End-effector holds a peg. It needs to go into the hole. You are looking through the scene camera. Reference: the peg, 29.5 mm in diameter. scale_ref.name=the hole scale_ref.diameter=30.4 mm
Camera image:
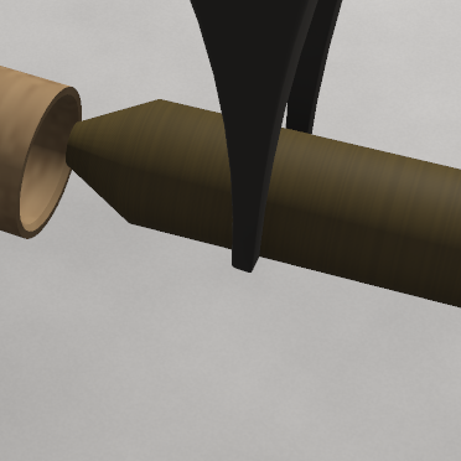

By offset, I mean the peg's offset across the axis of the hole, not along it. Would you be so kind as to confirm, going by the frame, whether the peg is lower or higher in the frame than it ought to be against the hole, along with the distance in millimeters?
Higher, 6 mm
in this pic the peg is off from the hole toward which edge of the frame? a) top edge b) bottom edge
a
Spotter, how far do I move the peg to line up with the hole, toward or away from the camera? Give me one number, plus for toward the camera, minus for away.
+4 mm
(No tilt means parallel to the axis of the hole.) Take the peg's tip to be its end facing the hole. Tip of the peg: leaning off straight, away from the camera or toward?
Toward
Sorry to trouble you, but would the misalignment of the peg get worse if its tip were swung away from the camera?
No
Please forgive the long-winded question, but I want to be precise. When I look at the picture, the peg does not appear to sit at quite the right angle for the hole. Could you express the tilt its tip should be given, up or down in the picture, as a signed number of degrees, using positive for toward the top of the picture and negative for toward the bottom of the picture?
+3.2°
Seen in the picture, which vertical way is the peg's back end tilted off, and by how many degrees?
Up, 3.2°
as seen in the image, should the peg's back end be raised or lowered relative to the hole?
it should be lowered.
